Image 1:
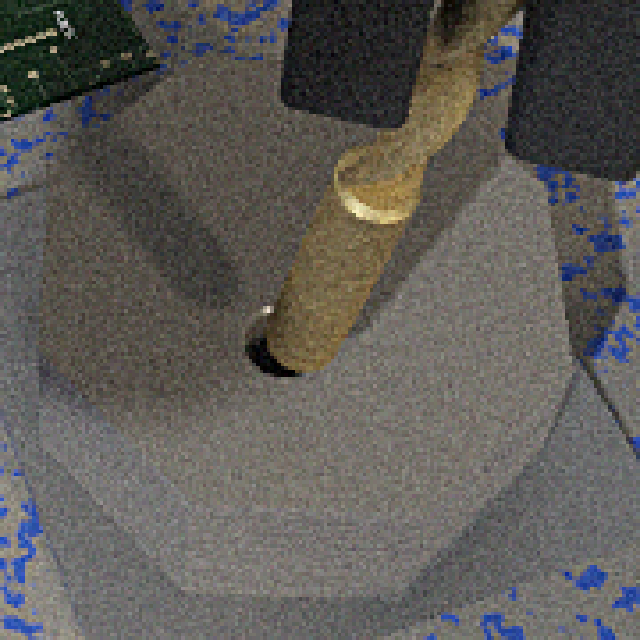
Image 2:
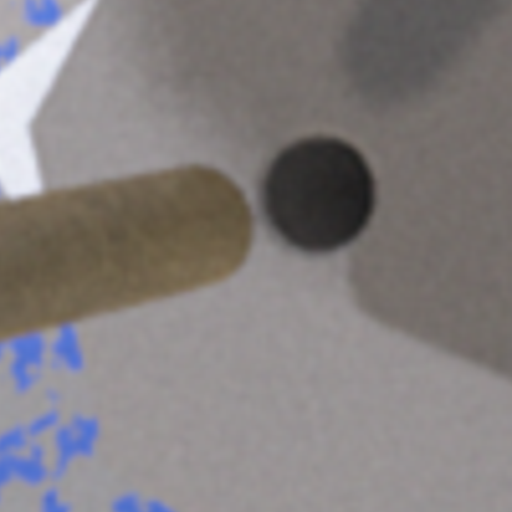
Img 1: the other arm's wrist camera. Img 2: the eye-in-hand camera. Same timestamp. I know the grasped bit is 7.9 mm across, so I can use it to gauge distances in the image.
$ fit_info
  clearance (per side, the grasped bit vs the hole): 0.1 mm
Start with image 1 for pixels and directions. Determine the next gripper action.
Tilt the grasped bit's back end 6 degrees to the left and 6 degrees further from the camera, pivoting on its leading end. Move the grasped bit 2.0 mm to the left and 4.7 mm further from the camera. Then guide it straight in.
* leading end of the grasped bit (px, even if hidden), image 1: [300, 339]
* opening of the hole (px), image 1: [281, 341]
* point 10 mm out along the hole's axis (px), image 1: [289, 295]
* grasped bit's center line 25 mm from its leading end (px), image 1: [349, 239]
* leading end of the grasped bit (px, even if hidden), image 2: [204, 224]
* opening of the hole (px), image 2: [317, 193]
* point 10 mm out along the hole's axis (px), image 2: [267, 189]
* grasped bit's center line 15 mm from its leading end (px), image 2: [91, 250]
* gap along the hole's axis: 9.4 mm
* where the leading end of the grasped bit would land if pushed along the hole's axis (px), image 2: [254, 226]
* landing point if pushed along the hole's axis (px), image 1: [292, 382]
